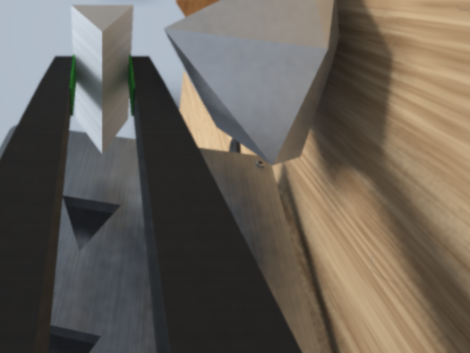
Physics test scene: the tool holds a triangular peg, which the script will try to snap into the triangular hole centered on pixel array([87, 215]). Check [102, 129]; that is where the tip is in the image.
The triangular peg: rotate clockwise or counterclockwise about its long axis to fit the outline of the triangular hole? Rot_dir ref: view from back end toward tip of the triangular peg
Clockwise
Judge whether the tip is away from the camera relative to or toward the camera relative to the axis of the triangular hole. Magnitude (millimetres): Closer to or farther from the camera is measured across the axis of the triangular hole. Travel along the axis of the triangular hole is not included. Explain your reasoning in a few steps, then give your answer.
Tip at [102, 129], triangular hole at [87, 215]
Gap along the axis ≈ 26.8 mm
Pushed straight in, it lands at [102, 172]
Its miss has a component of 43.1 px away from the camera
Scale that way ≈ 1.97 px/mm
Offset = 43.1 / 1.97 = 21.9 mm
Final answer: Away, 21.9 mm
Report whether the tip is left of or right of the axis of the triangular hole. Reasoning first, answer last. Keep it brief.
Tip at [102, 129], triangular hole at [87, 215]
Gap along the axis ≈ 26.8 mm
Pushed straight in, it lands at [102, 172]
Its miss has a component of 14.9 px right
Scale that way ≈ 2.27 px/mm
Offset = 14.9 / 2.27 = 6.6 mm
Final answer: Right
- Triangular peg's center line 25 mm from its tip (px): [102, 83]
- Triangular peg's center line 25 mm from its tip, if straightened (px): [102, 83]
